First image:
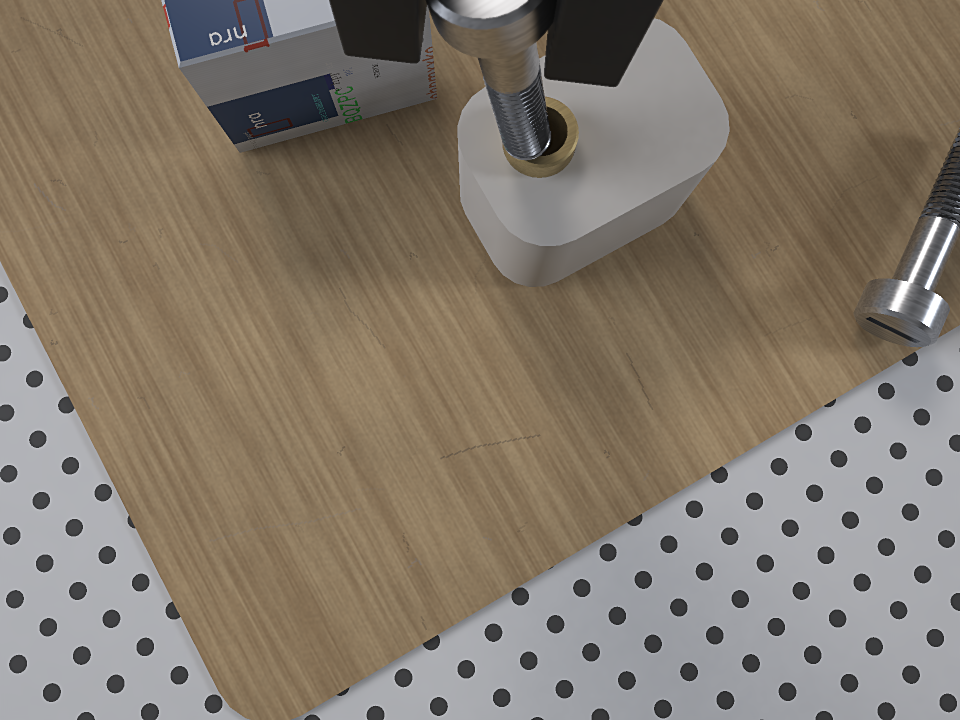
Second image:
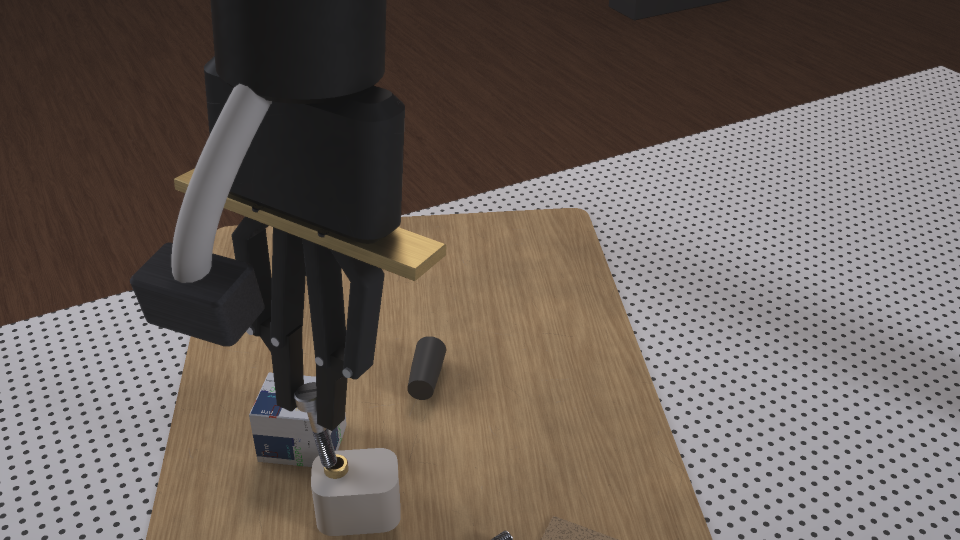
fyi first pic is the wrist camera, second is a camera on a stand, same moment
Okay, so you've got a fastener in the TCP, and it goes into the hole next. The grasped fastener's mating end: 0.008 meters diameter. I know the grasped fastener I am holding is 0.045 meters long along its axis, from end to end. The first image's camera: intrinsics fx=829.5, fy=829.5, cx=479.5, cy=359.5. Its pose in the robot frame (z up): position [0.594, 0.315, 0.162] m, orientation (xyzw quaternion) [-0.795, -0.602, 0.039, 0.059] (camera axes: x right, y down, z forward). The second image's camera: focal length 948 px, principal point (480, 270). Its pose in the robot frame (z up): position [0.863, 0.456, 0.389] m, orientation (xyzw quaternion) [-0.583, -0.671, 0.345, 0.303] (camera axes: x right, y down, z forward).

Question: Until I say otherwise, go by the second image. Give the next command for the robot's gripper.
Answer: Tilt the fastener's top 6.7° right and 6.3° to the near side, pivoting on its tip. Move the fastener 3 mm right. Then slide it straight in.
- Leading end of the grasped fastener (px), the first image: (526, 138)
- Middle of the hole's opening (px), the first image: (541, 130)
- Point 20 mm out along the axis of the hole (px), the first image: (553, 70)
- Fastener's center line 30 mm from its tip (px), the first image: (504, 37)
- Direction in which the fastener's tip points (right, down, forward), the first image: [0.15, 0.16, 0.98]
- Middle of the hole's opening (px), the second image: (335, 463)
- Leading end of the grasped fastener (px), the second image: (329, 462)
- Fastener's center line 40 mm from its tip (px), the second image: (311, 400)
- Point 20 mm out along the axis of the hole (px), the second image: (332, 434)
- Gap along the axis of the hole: 1 mm
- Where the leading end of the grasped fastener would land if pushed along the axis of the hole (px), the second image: (329, 463)
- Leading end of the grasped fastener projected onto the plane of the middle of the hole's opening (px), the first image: (526, 139)

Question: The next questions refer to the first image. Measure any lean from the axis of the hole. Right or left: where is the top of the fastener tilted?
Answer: left

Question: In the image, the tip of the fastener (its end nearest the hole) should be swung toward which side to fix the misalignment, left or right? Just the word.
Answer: left

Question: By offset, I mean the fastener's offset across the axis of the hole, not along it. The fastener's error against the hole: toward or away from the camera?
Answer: Toward

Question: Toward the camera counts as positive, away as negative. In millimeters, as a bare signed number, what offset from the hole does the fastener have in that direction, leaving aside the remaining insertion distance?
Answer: 2
